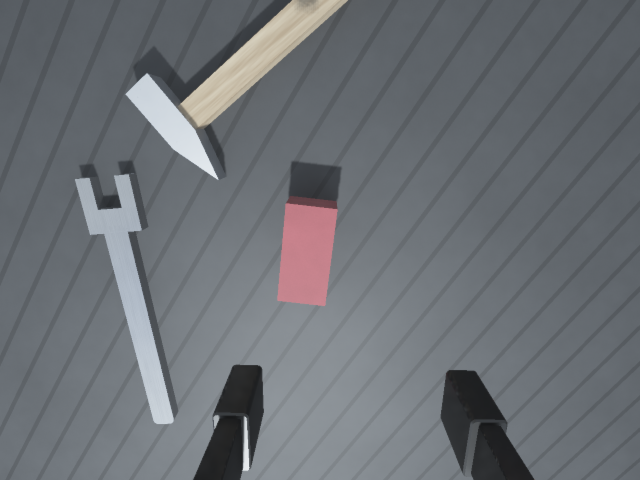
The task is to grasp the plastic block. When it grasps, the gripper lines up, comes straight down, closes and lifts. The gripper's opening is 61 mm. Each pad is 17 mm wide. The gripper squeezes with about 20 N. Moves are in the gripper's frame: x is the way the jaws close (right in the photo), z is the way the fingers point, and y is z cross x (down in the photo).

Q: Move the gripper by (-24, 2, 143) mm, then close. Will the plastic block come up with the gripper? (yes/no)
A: no

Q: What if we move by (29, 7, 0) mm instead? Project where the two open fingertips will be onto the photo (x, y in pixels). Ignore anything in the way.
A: (346, 408) and (524, 412)

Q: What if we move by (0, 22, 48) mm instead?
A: (280, 360) and (407, 363)

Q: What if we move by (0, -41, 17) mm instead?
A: (268, 260) and (440, 263)

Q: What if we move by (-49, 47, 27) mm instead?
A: (168, 435) and (303, 438)

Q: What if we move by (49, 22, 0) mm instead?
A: (402, 444) and (575, 449)

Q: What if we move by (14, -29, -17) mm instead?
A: (299, 345) and (523, 350)

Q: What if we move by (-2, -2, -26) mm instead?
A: (240, 447) and (466, 454)

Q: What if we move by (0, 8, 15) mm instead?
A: (270, 380) and (428, 384)
